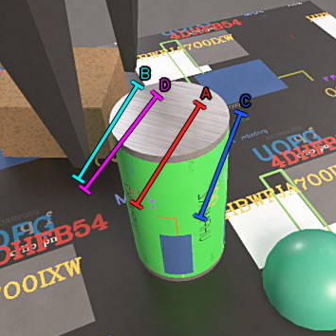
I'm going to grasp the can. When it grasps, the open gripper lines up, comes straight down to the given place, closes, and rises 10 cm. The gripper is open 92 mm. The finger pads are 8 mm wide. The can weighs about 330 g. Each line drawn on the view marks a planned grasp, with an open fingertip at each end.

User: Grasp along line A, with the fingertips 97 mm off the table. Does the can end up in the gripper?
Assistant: Yes
